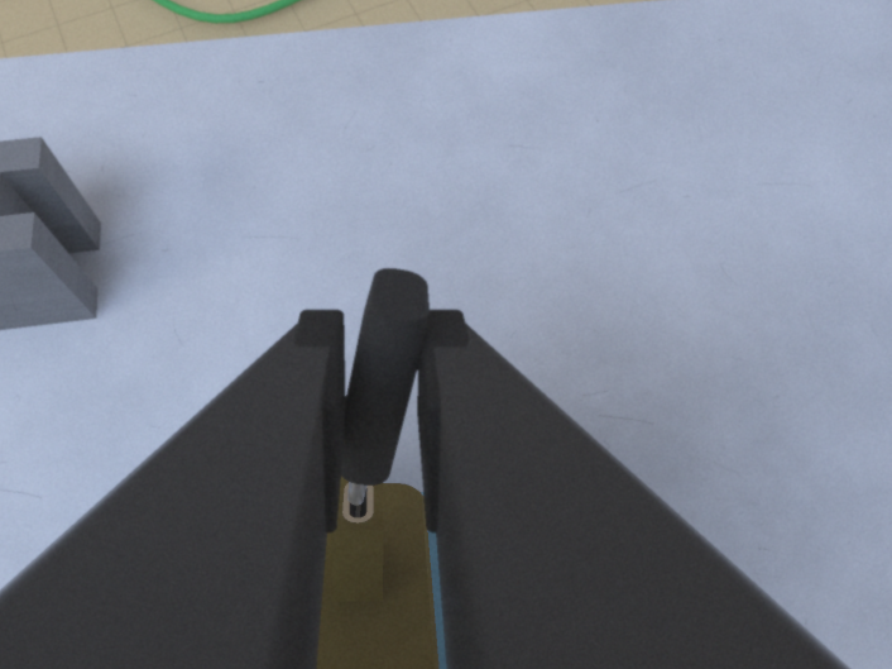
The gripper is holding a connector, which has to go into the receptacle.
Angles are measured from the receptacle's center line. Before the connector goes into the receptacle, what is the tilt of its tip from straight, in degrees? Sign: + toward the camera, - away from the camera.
-10°
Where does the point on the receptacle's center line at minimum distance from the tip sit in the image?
[357, 464]
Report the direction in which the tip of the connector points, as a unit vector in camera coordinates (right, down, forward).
[-0.18, 0.86, 0.48]
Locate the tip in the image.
[356, 485]
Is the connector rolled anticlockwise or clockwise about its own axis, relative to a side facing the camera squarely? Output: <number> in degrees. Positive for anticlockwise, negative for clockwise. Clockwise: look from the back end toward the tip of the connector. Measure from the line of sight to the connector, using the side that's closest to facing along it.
8
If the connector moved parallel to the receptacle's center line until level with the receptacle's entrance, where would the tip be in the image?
[356, 522]
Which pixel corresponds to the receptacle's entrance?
[358, 500]
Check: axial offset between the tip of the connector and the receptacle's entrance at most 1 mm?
no
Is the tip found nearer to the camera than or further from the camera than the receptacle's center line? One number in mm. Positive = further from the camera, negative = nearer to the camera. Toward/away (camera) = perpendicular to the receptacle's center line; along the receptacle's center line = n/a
-5.4
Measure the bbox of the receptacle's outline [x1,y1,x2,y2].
[349, 484, 367, 518]
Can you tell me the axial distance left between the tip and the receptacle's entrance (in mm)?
7.3 mm
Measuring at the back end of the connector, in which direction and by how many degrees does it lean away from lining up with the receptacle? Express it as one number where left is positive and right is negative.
-10°
